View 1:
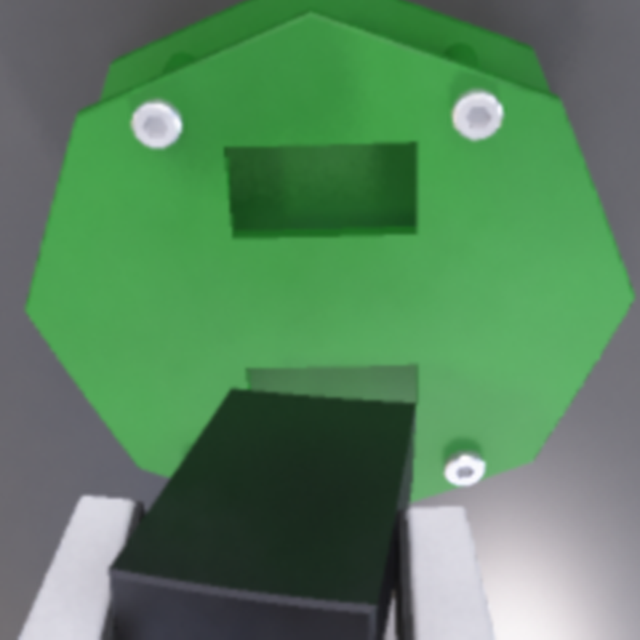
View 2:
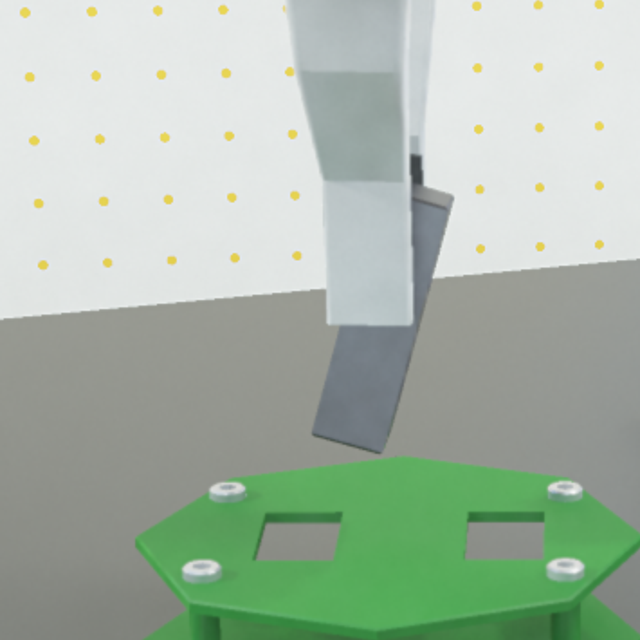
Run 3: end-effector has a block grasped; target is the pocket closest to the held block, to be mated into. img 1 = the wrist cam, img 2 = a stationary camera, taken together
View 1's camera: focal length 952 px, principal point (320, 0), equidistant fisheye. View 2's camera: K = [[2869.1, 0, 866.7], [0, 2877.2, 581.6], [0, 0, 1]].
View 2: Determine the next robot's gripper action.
Swing the block's tail end 16° left and 6° closer to the camera, pivoting on its leading end. Shift the block 10 mm left. Then guide it straight in.
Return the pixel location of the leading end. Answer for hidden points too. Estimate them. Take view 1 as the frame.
(322, 437)
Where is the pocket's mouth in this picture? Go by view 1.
(333, 402)
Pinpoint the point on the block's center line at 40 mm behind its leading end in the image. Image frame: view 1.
(247, 625)
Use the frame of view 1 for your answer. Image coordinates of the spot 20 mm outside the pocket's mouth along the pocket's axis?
(330, 497)
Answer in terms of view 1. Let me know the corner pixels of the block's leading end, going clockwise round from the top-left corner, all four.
(236, 390), (412, 404), (408, 481), (237, 466)
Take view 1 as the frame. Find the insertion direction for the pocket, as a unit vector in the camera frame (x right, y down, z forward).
[0.03, -0.28, 0.96]
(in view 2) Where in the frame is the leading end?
(351, 433)
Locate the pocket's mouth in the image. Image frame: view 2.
(298, 535)
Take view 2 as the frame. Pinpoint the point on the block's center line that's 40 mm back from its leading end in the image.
(412, 209)
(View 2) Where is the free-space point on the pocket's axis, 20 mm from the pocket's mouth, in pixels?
(294, 425)
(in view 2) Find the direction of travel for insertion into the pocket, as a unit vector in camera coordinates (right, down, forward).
[-0.03, 0.93, 0.36]
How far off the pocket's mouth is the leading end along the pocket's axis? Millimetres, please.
18 mm
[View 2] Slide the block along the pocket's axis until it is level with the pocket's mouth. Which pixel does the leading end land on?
(355, 534)
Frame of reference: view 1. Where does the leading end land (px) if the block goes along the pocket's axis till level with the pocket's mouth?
(326, 351)
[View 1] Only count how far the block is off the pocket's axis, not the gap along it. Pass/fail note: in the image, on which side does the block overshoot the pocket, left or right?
Left
